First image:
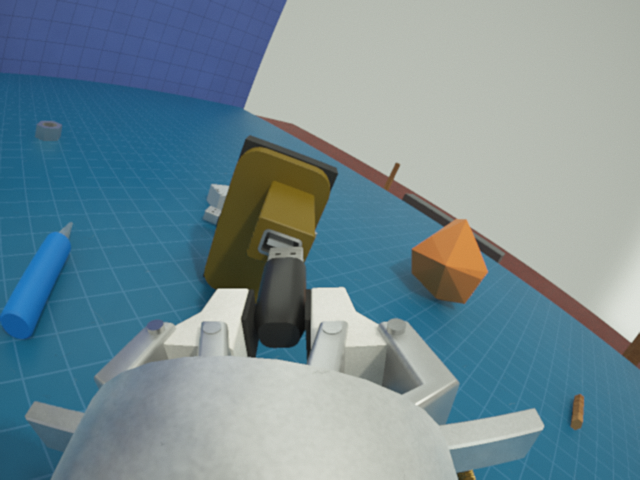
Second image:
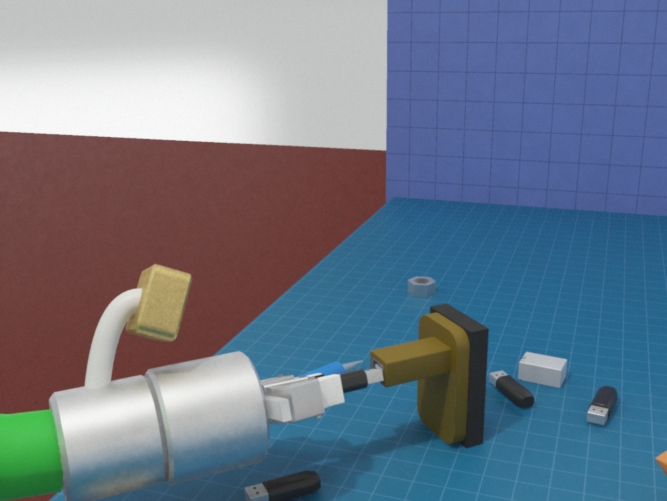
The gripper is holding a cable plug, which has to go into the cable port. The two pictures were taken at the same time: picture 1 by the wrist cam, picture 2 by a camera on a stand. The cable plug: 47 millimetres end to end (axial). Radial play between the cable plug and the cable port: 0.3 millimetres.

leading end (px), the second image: [378, 374]
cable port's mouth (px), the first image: [279, 246]

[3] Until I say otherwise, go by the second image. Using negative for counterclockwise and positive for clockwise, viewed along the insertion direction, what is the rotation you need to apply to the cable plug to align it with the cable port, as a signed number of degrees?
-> +23°

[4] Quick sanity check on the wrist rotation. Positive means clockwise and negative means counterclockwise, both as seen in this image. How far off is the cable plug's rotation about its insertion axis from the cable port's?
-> -23°
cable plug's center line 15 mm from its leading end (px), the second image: [358, 379]
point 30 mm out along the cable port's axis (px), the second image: [336, 378]
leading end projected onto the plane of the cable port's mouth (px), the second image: [380, 374]
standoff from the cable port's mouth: 1 mm
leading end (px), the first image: [286, 256]
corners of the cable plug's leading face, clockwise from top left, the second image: [373, 368], [381, 368], [384, 380], [375, 380]

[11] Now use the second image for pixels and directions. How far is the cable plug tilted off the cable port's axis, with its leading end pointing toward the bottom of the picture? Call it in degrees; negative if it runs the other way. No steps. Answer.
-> 0

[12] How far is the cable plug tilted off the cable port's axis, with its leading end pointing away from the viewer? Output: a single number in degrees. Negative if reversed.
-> 1

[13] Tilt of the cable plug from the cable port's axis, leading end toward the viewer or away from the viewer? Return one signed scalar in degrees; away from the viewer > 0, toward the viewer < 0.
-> 1
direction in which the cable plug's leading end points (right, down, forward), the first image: [-0.03, -0.42, 0.91]
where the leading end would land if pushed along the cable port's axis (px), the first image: [287, 254]

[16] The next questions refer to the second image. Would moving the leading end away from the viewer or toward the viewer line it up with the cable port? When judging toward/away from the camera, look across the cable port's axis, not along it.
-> away

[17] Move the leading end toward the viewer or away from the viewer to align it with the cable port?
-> away
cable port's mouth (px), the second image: [377, 368]
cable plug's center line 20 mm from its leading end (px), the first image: [284, 284]
